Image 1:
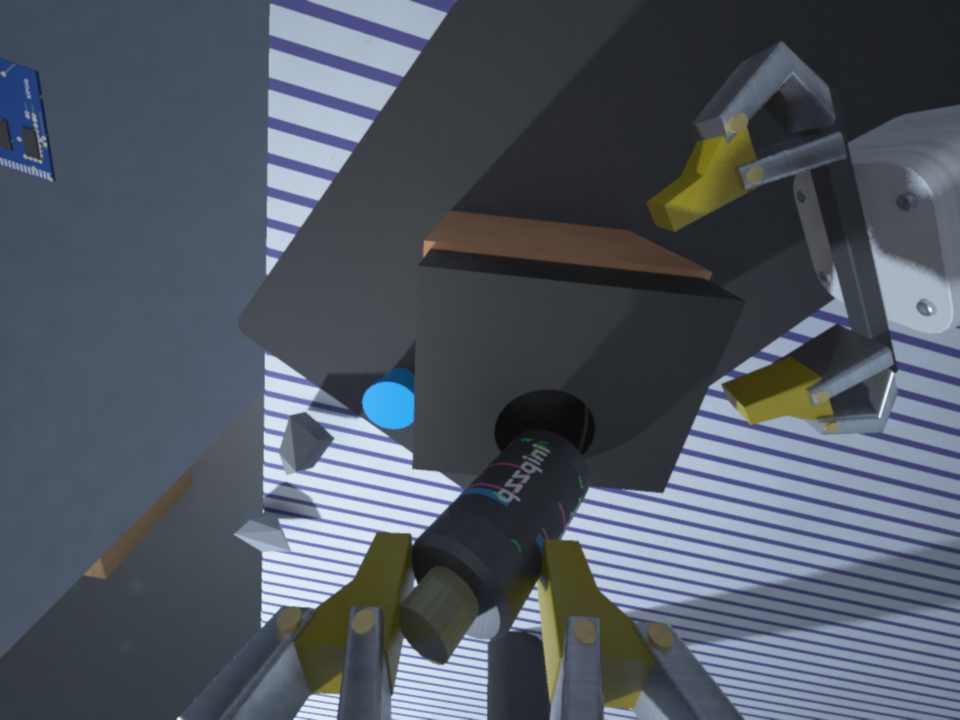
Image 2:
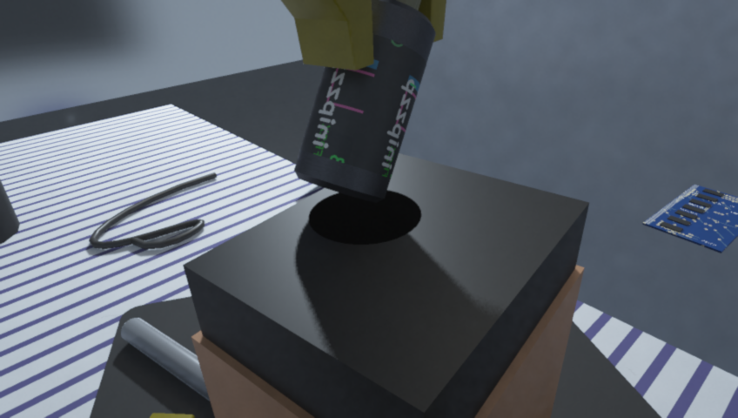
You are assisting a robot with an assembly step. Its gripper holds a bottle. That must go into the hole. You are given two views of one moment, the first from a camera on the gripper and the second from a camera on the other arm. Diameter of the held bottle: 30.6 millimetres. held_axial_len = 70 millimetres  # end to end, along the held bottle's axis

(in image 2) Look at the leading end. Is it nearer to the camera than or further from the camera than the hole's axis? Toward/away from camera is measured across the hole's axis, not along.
further

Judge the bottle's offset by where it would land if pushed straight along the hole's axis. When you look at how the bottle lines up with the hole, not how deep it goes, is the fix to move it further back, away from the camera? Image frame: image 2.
No

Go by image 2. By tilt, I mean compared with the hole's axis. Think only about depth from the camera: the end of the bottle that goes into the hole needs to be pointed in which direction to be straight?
Away from the camera

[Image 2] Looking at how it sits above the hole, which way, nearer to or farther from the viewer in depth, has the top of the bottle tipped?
Away from the viewer

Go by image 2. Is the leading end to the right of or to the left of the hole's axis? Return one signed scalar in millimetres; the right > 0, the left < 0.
-8

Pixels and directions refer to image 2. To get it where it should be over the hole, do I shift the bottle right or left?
right

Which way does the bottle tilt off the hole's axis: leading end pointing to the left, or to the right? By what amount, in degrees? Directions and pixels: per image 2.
left, 21°

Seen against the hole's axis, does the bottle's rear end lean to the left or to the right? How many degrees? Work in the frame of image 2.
right, 21°
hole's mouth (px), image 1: [544, 432]
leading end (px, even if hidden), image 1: [550, 465]
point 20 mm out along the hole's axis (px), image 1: [551, 471]
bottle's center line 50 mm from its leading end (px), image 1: [471, 568]
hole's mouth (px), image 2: [364, 213]
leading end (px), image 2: [337, 190]
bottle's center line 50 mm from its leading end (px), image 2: [383, 40]
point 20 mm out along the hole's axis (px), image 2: [362, 156]
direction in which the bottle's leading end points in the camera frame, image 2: [-0.30, 0.95, 0.06]
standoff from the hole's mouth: 7 mm
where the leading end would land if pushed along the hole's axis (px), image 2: [339, 209]
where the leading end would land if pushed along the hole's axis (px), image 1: [547, 451]

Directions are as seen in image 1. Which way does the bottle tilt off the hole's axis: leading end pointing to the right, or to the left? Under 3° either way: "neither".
right

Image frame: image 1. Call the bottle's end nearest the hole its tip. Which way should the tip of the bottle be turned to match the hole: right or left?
Left
